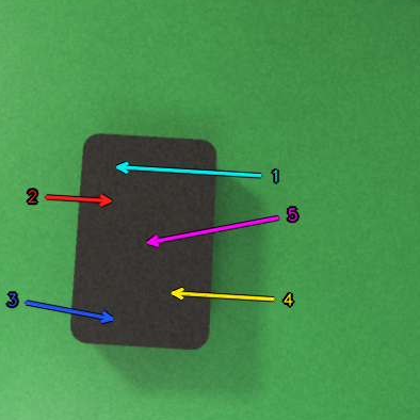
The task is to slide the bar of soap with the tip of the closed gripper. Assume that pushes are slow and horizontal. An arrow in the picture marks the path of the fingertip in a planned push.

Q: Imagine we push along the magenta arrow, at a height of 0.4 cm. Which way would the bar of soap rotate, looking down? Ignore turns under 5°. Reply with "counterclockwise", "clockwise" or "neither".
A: neither
